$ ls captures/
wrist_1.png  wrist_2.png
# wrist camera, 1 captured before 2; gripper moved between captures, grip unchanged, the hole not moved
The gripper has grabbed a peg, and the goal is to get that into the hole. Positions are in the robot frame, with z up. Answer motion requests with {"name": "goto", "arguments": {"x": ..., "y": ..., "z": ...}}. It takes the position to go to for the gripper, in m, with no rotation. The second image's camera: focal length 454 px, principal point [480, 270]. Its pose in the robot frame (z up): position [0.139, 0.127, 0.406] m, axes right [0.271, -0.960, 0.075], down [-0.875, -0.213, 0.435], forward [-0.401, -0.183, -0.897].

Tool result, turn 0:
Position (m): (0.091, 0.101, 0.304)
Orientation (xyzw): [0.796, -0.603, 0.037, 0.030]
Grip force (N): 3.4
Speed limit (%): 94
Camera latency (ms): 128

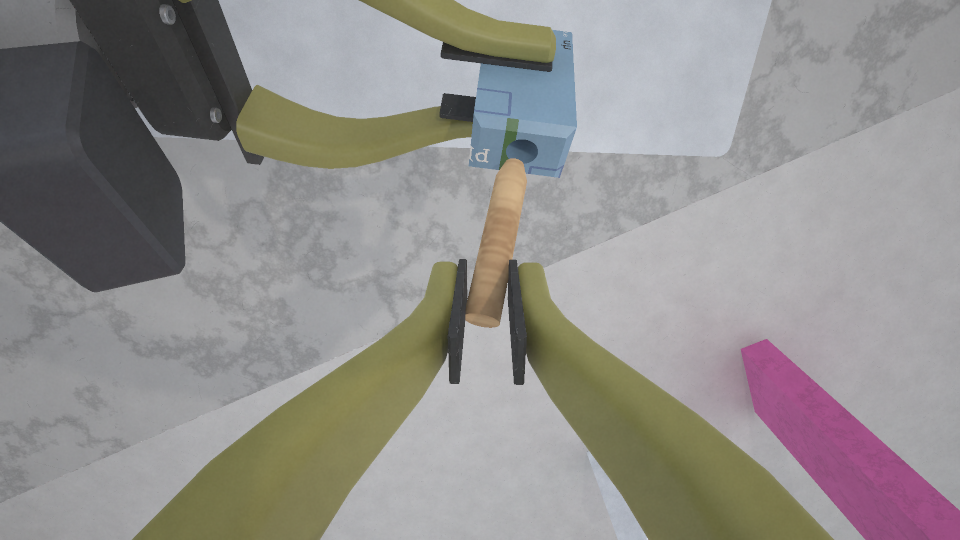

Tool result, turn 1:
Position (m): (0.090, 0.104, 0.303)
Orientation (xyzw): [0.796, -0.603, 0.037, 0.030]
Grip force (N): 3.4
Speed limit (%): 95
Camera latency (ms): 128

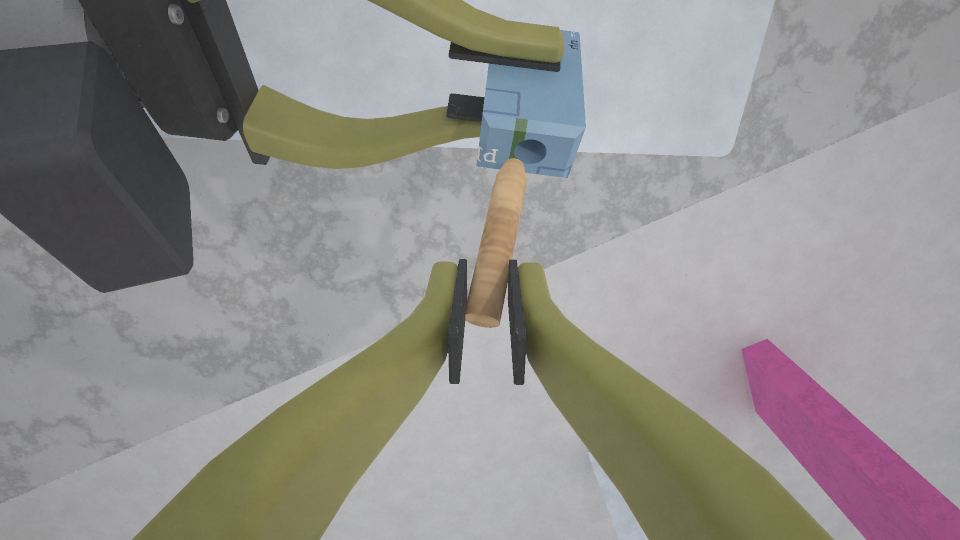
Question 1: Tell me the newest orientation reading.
[0.796, -0.603, 0.037, 0.030]
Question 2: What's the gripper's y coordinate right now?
0.104
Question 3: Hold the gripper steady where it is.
{"name": "goto", "arguments": {"x": 0.090, "y": 0.104, "z": 0.303}}
